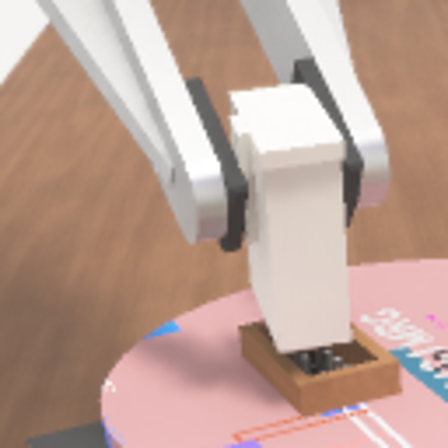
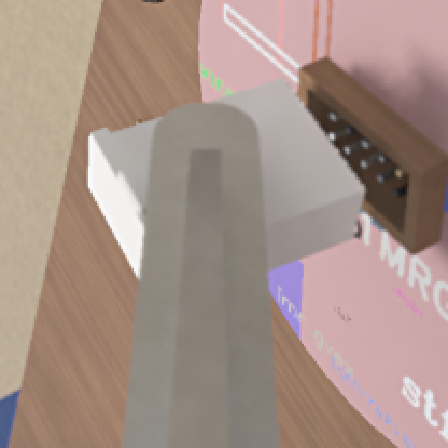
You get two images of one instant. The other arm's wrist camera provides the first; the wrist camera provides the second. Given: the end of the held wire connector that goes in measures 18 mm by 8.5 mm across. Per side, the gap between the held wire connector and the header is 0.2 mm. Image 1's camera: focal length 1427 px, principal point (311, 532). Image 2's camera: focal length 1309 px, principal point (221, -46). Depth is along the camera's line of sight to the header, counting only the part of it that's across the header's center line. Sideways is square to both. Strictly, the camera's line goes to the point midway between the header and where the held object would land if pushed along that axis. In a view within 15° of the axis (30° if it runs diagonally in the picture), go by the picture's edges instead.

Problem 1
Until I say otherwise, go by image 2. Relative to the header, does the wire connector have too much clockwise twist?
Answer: Yes.
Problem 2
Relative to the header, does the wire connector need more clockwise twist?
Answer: No.
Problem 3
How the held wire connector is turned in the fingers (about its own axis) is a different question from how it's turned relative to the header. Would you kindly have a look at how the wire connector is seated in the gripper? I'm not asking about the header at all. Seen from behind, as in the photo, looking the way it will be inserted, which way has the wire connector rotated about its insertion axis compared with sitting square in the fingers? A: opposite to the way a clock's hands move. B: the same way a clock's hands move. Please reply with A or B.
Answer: B
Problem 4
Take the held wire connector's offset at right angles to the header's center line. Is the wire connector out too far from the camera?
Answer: No
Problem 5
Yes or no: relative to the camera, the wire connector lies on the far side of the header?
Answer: No
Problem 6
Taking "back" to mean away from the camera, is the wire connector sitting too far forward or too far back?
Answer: too far forward
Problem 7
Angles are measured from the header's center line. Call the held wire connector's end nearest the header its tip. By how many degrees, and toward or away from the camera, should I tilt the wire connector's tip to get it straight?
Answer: 4 degrees, away from the camera.
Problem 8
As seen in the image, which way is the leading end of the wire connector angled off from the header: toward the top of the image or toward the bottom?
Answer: bottom
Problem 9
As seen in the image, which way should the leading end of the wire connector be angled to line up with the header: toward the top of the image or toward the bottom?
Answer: top
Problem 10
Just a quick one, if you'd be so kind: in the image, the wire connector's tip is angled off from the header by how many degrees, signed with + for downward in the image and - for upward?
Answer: +5°
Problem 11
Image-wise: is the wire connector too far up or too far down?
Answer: Too far up
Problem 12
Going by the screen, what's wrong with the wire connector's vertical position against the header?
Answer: It's high
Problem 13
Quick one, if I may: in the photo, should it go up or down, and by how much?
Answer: Down, 2 mm
